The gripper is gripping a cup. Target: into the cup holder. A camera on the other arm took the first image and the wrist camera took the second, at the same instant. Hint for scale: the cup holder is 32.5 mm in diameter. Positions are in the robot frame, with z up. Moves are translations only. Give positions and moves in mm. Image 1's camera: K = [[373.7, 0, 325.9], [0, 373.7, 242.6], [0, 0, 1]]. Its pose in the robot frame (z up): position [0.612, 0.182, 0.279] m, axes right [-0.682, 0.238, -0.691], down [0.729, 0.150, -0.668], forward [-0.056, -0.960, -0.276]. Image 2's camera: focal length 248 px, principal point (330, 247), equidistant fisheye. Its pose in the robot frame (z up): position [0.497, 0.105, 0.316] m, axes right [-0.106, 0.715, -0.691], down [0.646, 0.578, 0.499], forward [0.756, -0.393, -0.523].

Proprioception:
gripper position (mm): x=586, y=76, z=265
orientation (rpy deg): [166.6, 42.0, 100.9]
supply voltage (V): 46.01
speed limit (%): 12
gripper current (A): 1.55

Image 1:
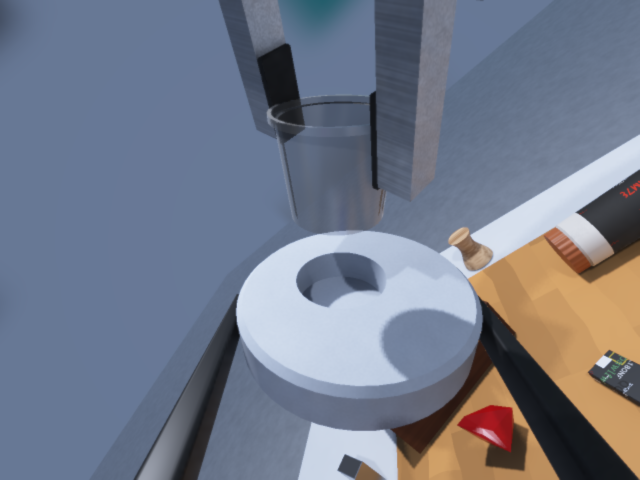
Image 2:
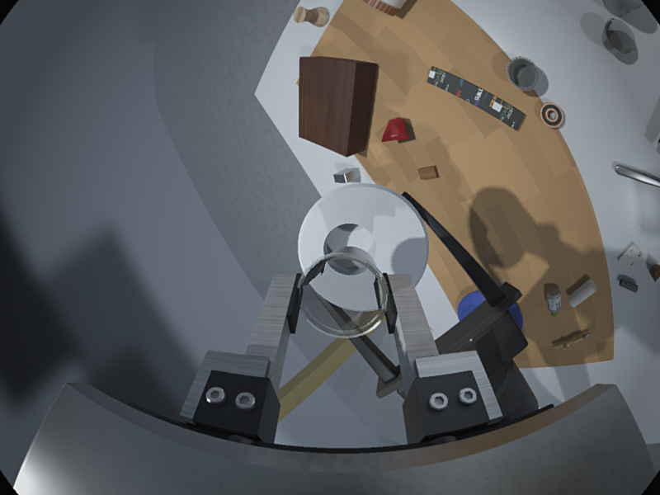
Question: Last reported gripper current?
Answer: 1.55 A

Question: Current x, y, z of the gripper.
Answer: x=586, y=76, z=265

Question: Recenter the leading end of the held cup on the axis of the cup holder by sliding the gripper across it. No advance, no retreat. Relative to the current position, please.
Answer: x=-3, y=-4, z=0
